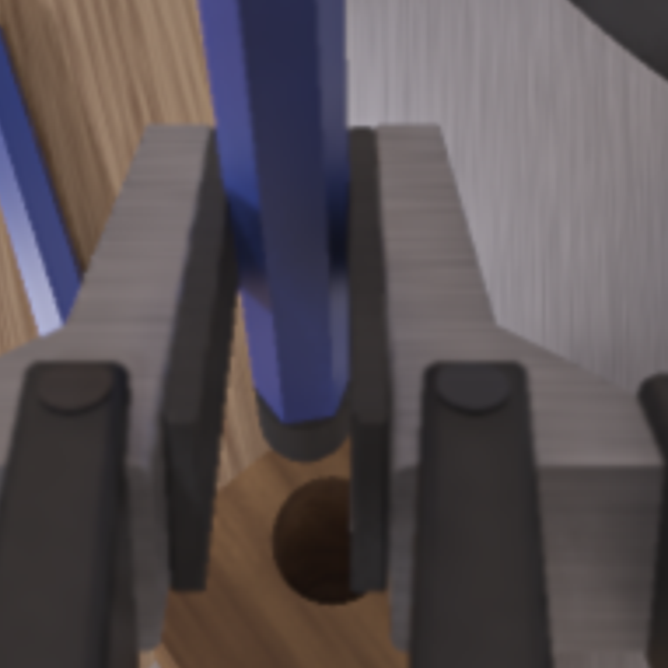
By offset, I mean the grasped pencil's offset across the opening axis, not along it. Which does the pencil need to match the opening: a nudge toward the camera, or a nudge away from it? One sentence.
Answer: It needs a nudge toward the camera.
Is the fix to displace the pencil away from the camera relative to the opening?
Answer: No
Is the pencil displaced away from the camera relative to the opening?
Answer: Yes
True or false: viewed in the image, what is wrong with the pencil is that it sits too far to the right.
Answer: False
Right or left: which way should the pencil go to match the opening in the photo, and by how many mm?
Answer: Right, 2.4 mm
